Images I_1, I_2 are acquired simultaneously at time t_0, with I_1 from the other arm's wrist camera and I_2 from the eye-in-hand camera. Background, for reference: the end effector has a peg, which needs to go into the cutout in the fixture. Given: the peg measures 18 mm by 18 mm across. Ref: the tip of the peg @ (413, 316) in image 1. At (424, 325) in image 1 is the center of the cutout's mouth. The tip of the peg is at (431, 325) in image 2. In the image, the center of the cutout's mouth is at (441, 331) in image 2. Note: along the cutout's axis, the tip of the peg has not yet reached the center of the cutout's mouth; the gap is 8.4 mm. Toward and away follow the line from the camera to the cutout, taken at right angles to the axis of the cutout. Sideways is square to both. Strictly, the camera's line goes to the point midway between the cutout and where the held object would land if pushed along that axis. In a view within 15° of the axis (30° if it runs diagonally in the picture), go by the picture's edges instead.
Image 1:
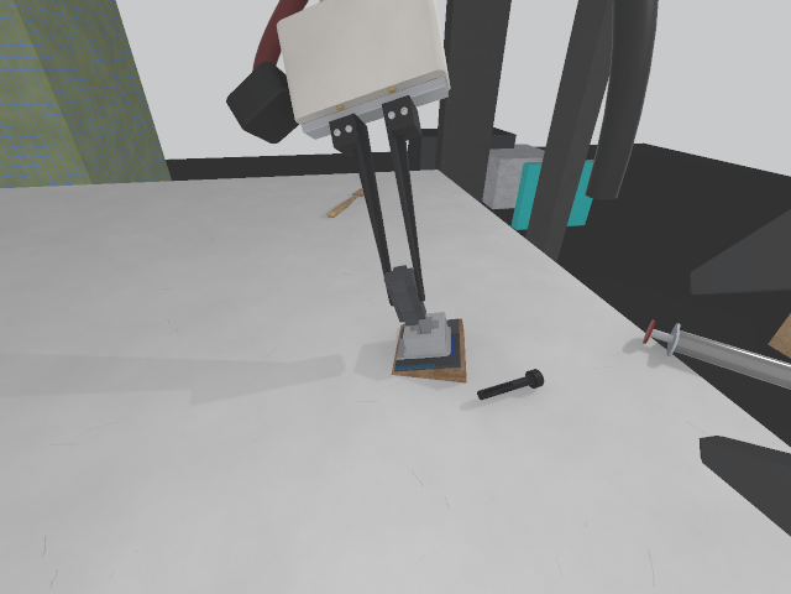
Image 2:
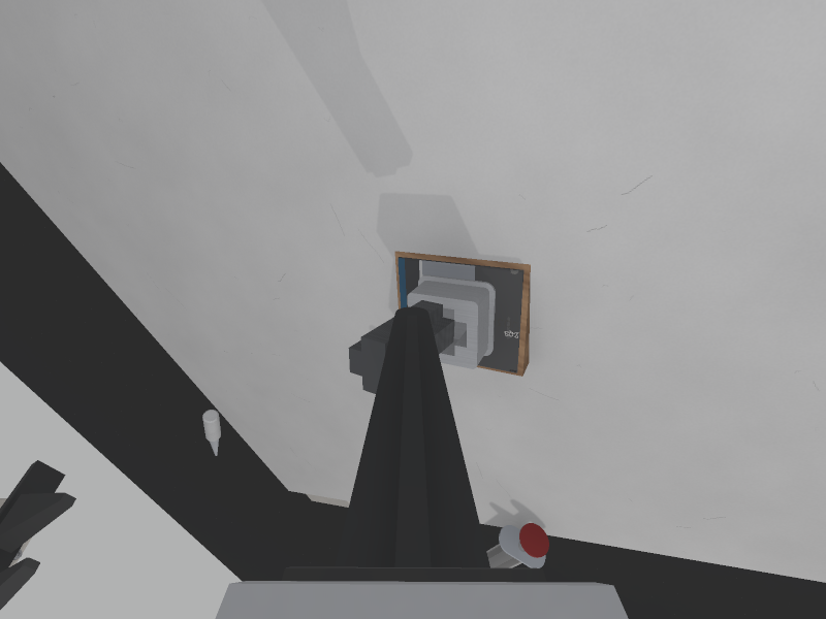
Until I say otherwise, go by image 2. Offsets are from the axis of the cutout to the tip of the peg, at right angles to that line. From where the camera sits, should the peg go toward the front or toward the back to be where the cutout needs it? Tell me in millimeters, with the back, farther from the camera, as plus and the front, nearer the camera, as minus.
+4.8 mm
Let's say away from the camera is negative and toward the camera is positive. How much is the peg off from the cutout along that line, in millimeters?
+4.8 mm
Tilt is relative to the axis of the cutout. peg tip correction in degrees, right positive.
-6
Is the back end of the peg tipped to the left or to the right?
left
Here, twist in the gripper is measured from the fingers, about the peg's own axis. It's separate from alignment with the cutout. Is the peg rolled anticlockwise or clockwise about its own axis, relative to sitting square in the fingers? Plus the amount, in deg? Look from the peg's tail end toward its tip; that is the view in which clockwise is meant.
0°
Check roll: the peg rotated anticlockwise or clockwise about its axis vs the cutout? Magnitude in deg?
clockwise, 2°
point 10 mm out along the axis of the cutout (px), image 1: (421, 313)
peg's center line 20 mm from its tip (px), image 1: (405, 293)
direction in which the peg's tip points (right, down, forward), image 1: [0.30, 0.78, 0.55]
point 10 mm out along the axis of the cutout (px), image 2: (431, 343)
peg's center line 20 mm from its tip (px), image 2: (402, 346)
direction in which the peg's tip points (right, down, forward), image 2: [0.51, -0.32, 0.80]
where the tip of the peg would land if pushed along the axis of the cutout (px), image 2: (440, 316)
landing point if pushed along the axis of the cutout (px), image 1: (415, 326)
